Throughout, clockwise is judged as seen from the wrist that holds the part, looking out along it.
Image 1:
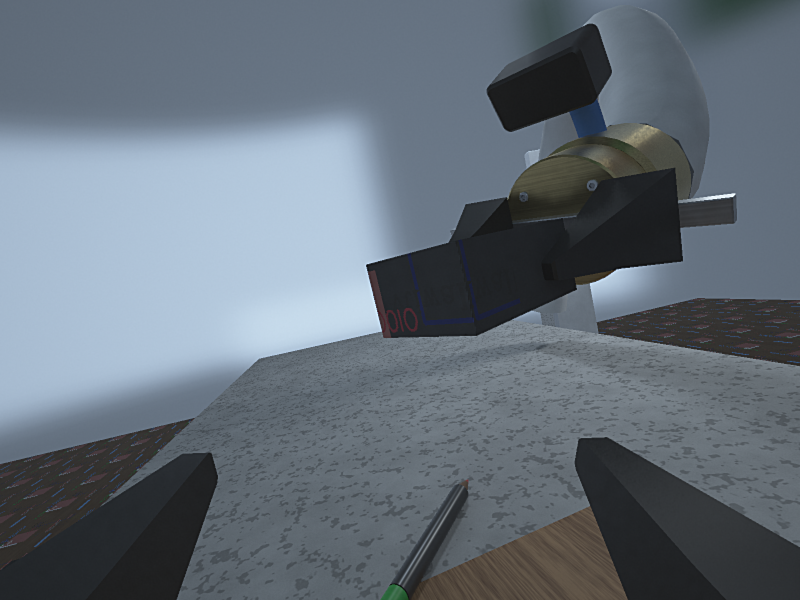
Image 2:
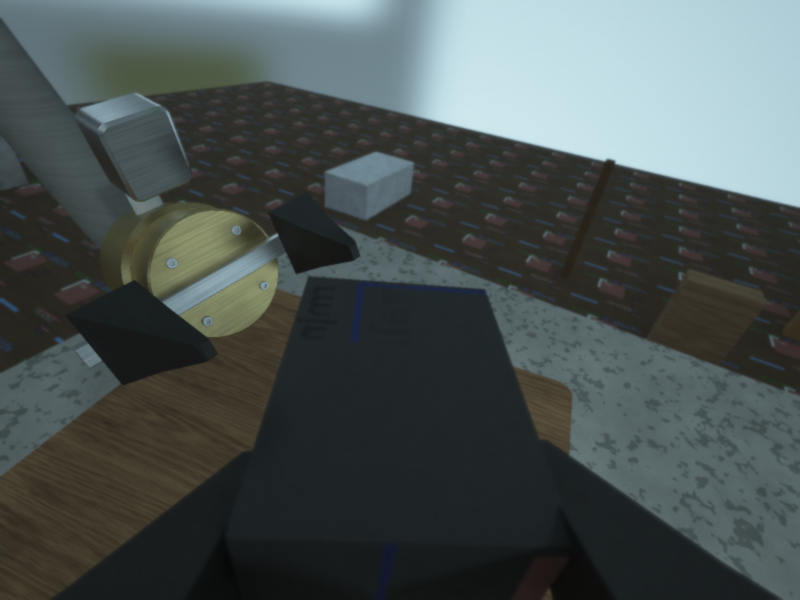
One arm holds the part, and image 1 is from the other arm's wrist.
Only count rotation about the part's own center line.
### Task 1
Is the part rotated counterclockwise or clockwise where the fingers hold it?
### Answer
clockwise
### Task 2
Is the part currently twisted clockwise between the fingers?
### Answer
yes
